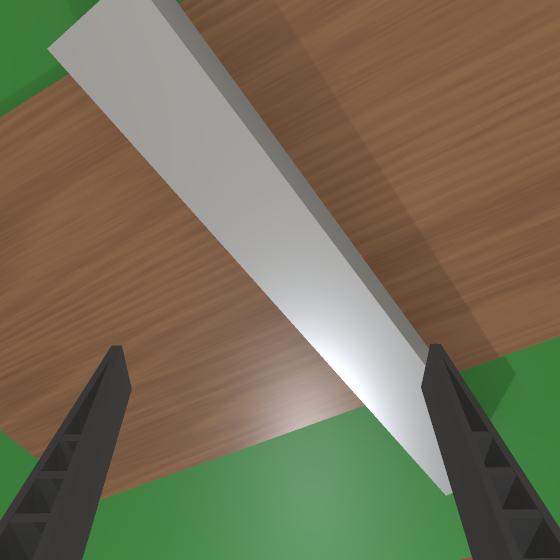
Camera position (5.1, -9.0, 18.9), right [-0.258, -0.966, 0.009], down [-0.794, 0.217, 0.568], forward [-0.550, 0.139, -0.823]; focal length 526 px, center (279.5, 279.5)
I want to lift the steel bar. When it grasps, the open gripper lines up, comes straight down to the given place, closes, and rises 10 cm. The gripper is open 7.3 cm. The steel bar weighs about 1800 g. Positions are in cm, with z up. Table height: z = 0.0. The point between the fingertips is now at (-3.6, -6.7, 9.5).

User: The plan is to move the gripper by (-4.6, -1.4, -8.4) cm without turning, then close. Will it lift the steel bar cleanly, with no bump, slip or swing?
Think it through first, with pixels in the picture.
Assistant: Open fingertips: (249, 296) and (423, 295)
Their height above the table: 1.1 cm
Way in: clear.
The fingers overlap it by 1.6 cm from their tips.
They meet a corner or a slope.
That's too steep for friction to hold.
Answer: No.

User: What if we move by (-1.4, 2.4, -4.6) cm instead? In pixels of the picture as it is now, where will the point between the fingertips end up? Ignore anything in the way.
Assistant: (218, 312)

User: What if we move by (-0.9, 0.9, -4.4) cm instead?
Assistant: (255, 296)

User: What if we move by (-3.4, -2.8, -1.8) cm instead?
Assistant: (395, 387)

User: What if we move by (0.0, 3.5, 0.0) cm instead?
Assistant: (144, 392)
